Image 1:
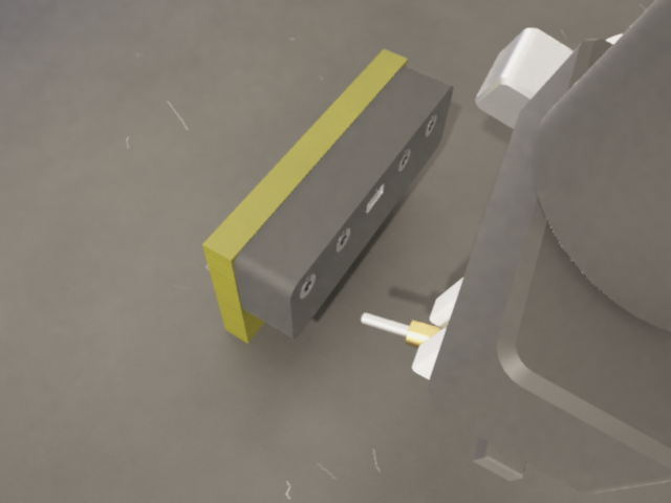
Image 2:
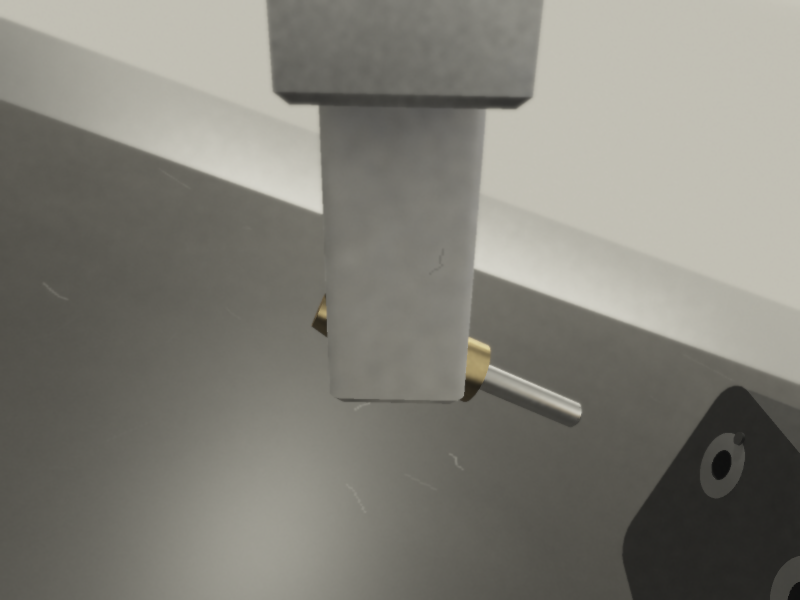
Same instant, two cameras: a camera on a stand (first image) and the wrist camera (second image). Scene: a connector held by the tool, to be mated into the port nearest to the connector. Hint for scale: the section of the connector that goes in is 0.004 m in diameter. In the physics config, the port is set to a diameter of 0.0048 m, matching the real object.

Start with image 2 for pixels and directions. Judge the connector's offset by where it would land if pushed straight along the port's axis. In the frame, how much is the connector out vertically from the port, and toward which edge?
1.3 mm, toward the bottom edge
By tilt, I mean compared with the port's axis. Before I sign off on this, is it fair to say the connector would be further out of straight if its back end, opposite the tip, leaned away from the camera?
No
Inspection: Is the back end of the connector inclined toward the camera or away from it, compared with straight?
The back end is inclined 12° toward the camera.
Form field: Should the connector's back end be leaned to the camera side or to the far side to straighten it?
The back end should be leaned 12° to the far side.
